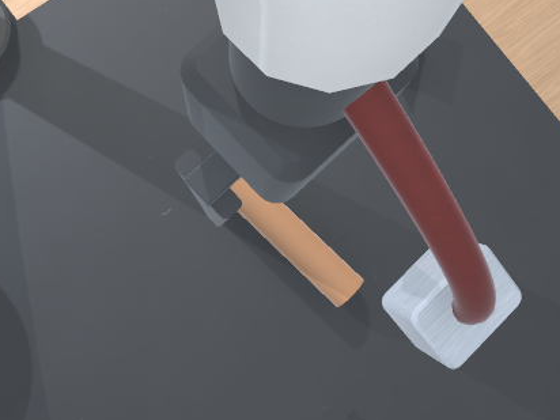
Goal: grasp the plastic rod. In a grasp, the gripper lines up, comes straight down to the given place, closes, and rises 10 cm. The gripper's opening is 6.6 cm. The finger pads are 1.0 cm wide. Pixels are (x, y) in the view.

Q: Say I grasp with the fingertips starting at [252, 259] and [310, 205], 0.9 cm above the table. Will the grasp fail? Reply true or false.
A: false
